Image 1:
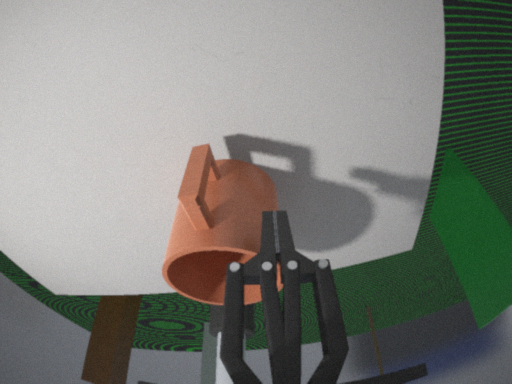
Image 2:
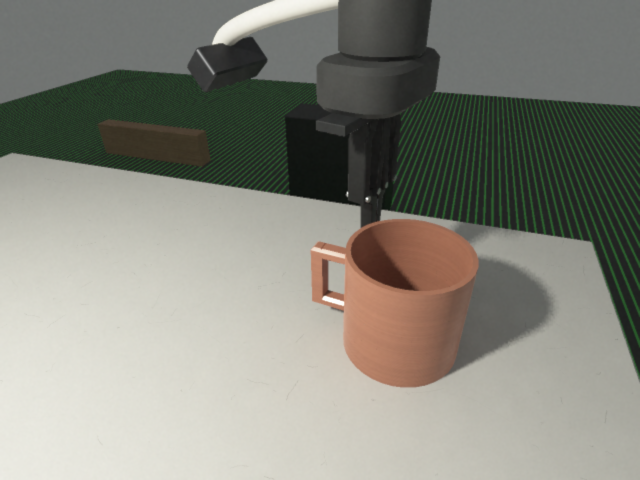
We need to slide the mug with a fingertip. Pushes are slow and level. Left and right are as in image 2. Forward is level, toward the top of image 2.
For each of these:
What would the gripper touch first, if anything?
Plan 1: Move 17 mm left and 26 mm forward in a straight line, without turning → Nothing
